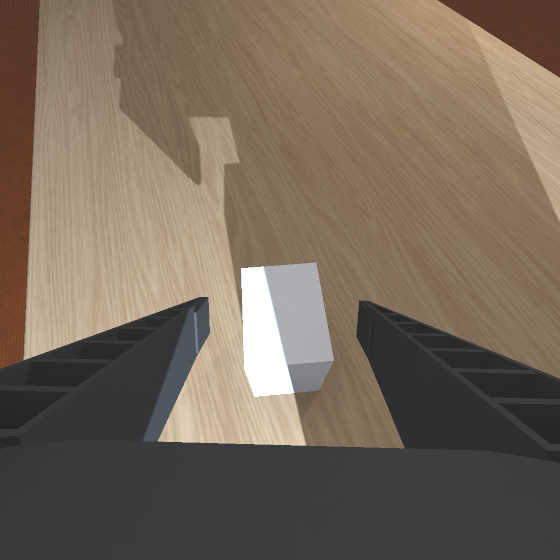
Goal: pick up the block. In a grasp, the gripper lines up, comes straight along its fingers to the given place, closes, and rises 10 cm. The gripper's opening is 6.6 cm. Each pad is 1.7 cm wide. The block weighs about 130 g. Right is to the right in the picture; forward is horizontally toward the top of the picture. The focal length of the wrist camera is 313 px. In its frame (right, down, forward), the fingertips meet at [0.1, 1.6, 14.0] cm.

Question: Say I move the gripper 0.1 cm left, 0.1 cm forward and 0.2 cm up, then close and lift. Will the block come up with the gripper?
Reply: No

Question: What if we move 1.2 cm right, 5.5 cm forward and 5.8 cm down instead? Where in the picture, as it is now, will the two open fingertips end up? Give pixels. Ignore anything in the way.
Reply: [251, 277] and [346, 279]

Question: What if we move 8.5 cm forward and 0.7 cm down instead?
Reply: [227, 191] and [337, 193]

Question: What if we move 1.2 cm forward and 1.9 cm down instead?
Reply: [219, 310] and [347, 313]

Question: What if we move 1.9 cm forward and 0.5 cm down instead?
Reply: [215, 283] and [350, 286]

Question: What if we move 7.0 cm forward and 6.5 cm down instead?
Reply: [237, 264] and [326, 266]

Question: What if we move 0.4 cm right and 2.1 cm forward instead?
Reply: [223, 274] and [361, 277]

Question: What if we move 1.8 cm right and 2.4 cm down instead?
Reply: [254, 335] and [383, 338]
